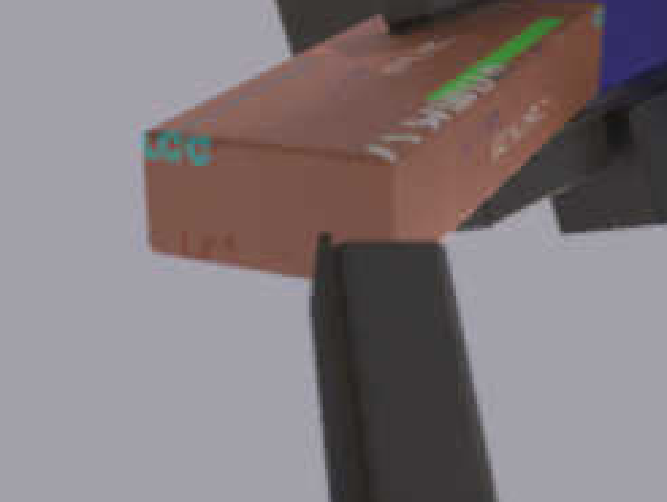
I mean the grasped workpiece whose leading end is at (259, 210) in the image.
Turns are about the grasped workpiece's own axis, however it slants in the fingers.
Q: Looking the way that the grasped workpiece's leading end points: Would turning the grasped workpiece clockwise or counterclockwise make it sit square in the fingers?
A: Clockwise

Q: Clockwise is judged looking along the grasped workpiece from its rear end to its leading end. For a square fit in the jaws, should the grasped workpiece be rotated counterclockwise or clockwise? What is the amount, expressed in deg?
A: 19.6° clockwise

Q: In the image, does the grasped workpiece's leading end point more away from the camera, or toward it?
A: Toward

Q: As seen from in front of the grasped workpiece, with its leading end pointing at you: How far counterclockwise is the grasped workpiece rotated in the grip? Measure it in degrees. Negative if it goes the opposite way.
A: -19.6
